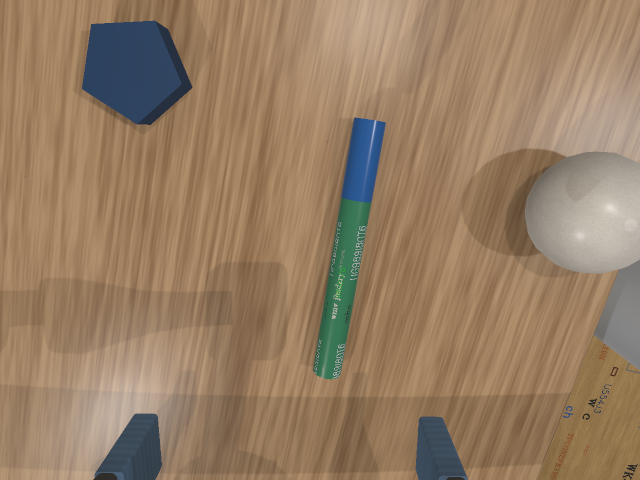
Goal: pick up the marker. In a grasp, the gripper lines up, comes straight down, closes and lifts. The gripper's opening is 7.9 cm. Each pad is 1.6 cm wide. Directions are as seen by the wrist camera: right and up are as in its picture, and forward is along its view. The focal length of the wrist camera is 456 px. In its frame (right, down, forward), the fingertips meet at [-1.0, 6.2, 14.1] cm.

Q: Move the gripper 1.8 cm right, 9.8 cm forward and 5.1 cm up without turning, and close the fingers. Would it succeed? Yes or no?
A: No

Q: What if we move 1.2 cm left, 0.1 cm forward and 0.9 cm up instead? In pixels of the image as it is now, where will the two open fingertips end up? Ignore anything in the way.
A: [122, 410] and [377, 413]

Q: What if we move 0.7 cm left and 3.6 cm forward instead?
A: [174, 399] and [378, 401]

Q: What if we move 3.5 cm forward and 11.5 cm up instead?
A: [192, 101] and [397, 102]

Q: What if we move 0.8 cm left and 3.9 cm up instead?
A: [135, 314] and [391, 316]

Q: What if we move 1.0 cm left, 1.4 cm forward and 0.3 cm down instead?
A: [144, 432] and [377, 435]

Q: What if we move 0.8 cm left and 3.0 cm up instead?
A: [135, 343] and [392, 345]
